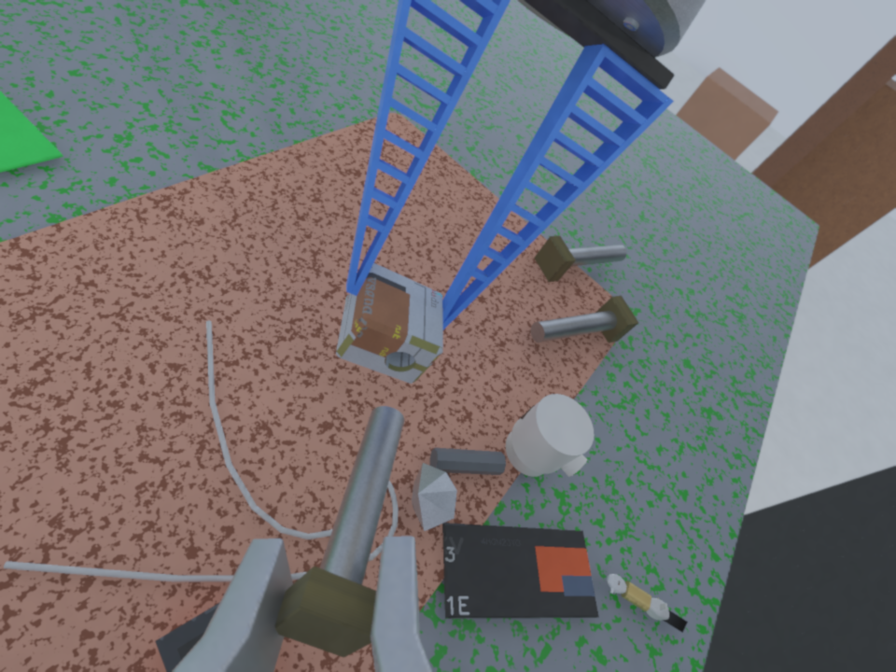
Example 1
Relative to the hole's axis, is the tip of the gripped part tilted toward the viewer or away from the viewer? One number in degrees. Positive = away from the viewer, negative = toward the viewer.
6
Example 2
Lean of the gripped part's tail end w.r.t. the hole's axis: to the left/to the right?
left
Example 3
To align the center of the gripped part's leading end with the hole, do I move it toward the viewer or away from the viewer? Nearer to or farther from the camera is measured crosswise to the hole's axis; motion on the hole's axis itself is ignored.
away
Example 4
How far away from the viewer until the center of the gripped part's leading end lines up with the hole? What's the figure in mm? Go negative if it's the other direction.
2.5
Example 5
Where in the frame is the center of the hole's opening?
(400, 362)
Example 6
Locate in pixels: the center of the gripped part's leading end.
(387, 417)
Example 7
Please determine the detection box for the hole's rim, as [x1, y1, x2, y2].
[384, 351, 415, 371]
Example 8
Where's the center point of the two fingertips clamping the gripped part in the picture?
(337, 568)
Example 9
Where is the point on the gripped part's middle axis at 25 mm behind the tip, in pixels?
(369, 478)
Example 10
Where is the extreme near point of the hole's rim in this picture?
(401, 351)
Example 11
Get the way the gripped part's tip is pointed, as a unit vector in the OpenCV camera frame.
[0.13, -0.64, 0.76]
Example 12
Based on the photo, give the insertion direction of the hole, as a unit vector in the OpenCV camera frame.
[-0.01, -0.73, 0.68]
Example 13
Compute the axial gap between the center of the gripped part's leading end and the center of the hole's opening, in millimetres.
28.0
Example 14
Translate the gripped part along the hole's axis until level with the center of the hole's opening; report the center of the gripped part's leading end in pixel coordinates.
(392, 357)
